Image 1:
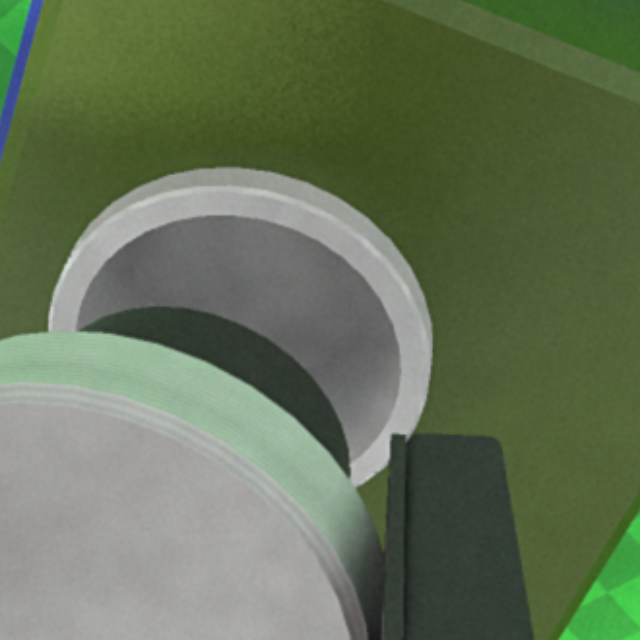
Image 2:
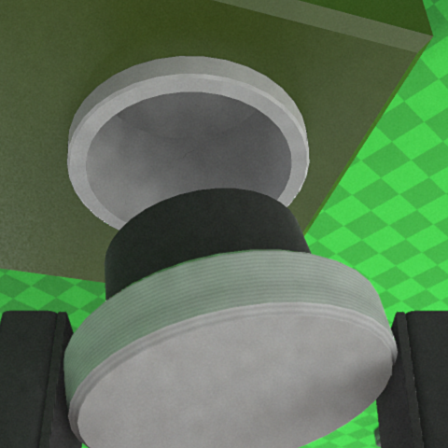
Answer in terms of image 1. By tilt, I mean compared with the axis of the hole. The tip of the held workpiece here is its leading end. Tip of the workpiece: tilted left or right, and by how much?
Right by 8°

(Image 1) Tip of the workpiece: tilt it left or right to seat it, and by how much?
Left by 8°

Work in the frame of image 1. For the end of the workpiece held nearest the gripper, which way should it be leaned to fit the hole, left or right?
right

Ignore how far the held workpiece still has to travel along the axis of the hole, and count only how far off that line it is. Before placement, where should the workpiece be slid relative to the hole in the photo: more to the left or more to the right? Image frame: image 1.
It should be slid more to the right.

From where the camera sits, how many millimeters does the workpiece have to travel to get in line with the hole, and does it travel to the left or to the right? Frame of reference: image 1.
2 mm, to the right
